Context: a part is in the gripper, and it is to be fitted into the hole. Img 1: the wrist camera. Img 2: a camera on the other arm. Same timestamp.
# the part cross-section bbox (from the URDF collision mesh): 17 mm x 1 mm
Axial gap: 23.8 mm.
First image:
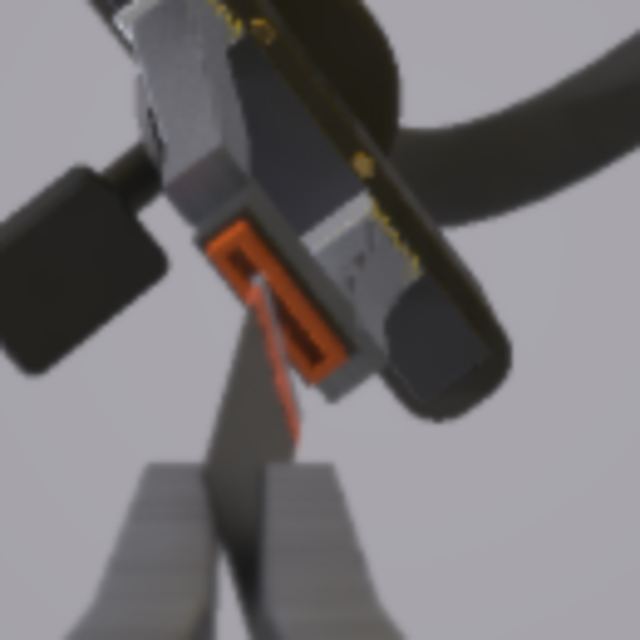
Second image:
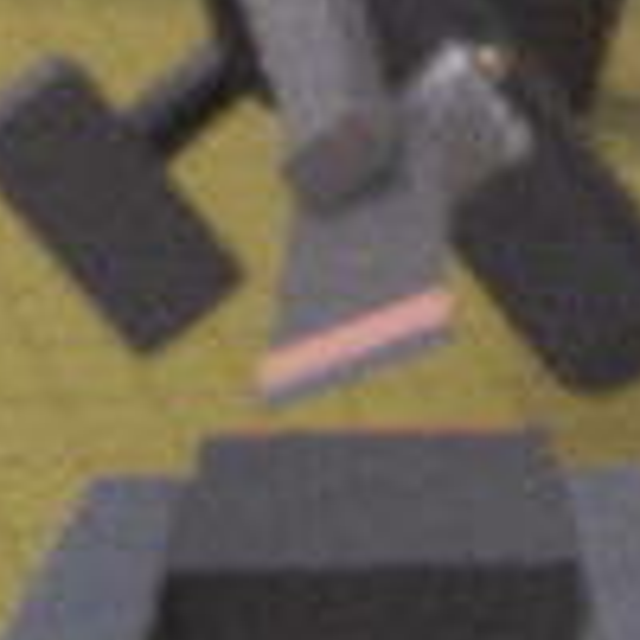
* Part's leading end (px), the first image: (278, 345)
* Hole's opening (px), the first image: (277, 308)
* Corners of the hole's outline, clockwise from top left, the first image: (226, 256), (240, 246), (328, 358), (314, 369)
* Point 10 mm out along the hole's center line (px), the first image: (278, 330)
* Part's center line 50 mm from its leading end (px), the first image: (235, 553)
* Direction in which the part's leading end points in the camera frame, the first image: [0.02, -0.28, 0.96]
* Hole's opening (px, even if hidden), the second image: (377, 459)
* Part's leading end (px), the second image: (357, 375)
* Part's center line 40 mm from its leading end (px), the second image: (362, 214)
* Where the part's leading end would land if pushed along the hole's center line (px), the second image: (352, 474)
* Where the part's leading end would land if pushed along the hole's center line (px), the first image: (276, 291)
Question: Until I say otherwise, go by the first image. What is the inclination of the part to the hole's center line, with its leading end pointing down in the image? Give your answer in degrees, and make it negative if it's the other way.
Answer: -4
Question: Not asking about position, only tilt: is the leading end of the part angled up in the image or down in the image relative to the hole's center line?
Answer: Up
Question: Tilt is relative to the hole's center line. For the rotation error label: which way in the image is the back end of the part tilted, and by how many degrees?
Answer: Left, 5°
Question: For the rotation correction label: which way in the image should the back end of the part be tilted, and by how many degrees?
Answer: Right, 5°
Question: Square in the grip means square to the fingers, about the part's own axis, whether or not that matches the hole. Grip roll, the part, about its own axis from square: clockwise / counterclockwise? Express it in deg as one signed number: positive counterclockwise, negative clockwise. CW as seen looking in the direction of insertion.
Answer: 15
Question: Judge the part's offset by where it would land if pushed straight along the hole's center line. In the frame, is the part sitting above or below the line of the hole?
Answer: Above
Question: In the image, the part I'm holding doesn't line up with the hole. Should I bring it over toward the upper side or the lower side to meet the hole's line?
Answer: lower
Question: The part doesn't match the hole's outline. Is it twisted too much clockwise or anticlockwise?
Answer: clockwise
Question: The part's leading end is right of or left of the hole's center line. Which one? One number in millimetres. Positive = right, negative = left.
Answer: -0.1
